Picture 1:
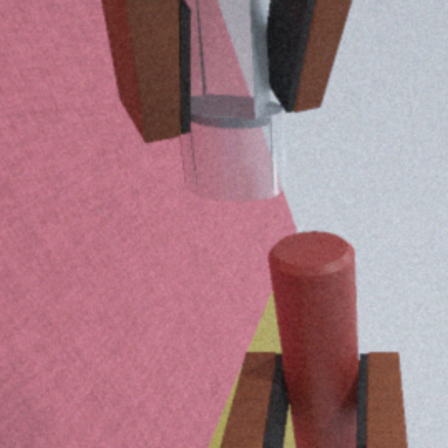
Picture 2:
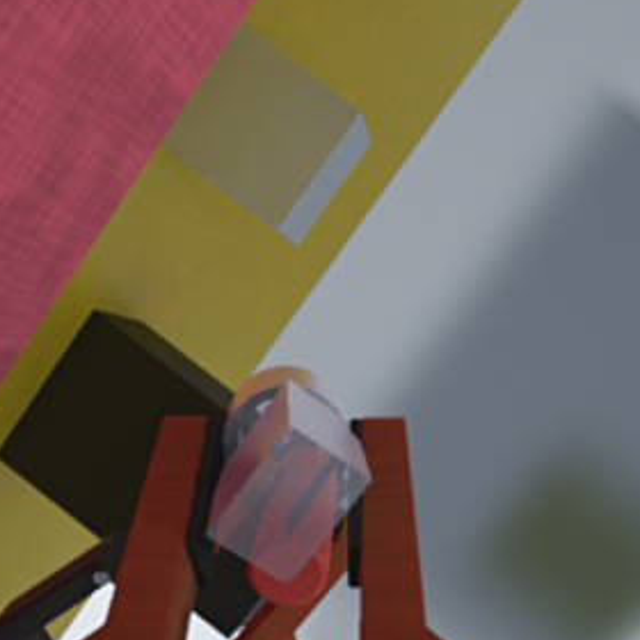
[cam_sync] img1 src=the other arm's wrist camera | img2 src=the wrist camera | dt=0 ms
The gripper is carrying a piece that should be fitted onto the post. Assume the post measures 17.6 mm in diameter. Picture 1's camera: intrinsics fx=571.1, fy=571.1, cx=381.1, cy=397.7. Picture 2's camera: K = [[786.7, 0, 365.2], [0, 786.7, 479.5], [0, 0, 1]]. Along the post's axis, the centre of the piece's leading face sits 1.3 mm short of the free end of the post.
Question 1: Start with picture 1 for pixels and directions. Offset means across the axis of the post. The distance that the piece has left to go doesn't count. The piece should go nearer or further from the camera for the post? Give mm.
Nearer, 31.9 mm.
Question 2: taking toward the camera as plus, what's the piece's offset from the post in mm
-31.9 mm
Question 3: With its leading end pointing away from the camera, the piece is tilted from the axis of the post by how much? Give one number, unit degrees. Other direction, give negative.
-3
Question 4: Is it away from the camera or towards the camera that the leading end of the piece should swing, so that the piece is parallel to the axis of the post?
Away
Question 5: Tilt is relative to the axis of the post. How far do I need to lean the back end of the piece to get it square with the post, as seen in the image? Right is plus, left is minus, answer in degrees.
-5°
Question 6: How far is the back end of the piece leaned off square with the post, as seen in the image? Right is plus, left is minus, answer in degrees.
5°
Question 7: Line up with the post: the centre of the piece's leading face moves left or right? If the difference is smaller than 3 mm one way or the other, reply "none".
Right
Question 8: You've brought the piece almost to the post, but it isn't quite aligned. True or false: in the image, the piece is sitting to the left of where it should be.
True
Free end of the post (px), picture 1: [311, 247]
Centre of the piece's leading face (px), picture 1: [235, 185]
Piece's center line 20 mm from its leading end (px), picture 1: [228, 90]
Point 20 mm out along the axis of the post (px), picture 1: [301, 143]
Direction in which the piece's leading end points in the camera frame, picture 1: [-0.08, 0.79, 0.61]
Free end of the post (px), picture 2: [287, 573]
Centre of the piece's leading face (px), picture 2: [286, 421]
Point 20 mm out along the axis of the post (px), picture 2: [277, 622]
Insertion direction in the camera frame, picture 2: [0.00, -0.36, 0.93]
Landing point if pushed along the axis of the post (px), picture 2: [286, 419]
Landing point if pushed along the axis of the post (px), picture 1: [236, 190]
